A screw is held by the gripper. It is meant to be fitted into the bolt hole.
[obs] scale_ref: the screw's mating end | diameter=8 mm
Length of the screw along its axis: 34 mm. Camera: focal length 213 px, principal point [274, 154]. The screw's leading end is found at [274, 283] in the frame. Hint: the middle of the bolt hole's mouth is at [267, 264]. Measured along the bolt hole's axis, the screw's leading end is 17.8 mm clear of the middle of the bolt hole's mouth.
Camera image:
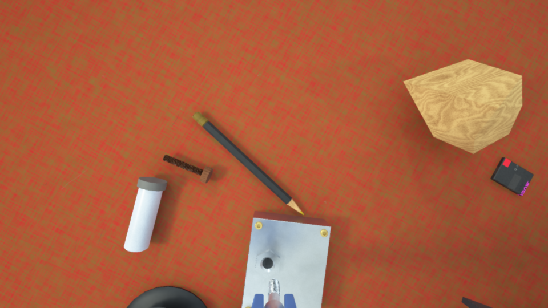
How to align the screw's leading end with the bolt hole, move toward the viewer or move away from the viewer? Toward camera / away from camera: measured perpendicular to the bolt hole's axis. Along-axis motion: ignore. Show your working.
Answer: Leading end at [274, 283], bolt hole at [267, 264]
Gap along the axis ≈ 17.8 mm
Pushed straight in, it lands at [273, 270]
Its miss has a component of 6.0 px away from the viewer
Scale that way ≈ 1.23 px/mm
Offset = 6.0 / 1.23 = 4.9 mm
So: Toward
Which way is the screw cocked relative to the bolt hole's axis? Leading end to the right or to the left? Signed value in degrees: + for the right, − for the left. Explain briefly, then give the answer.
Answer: Leading end at [274, 283]
20 mm back along its center line: [274, 302]
If it were straight, that would be at [275, 302]
The difference has a component of 1.0 px to the left
At about 1.58 px/mm, that's 1.0 / 1.58 = 0.6 mm
Its back end leans asin(0.6 / 20) = 2° that way, so its leading end points to the right
So: +2
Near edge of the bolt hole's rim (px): [267, 258]
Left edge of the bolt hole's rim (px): [262, 264]
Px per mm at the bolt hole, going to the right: 1.2
